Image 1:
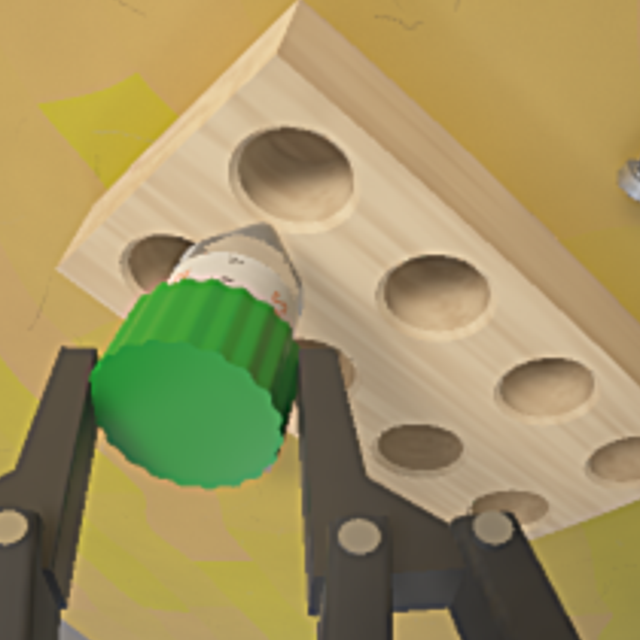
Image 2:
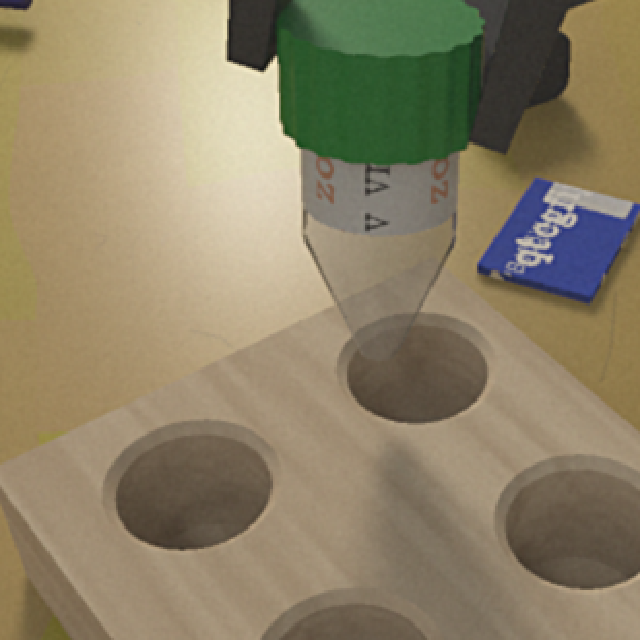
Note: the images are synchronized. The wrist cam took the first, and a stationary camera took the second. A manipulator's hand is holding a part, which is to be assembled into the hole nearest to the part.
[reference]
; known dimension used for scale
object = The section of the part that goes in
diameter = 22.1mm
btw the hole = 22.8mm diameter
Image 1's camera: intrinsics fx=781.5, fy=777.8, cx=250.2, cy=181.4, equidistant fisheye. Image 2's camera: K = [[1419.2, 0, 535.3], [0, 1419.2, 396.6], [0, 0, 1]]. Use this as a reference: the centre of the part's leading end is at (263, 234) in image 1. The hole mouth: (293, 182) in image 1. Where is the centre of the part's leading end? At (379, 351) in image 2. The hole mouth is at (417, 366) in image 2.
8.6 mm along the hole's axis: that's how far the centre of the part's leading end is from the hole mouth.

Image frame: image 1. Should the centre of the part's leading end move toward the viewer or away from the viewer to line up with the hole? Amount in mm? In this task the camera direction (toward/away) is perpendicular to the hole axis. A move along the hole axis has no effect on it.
Toward, 7 mm

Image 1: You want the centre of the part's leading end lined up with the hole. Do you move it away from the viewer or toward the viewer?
Toward

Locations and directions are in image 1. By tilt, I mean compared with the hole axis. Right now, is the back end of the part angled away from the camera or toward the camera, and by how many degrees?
Toward the camera, 11 degrees

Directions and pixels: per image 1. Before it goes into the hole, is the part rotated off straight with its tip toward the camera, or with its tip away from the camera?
It's rotated with its tip away from the camera.

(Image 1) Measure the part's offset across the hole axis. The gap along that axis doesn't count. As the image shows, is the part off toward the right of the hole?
No

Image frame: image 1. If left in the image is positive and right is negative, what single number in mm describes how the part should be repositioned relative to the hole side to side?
-3 mm
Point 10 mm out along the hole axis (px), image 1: (284, 214)
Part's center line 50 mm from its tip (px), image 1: (187, 410)
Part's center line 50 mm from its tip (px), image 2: (381, 33)
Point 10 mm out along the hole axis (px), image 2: (415, 319)
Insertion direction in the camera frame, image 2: [-0.03, 0.71, 0.71]
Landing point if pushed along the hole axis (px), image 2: (381, 391)
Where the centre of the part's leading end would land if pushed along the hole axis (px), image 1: (272, 206)
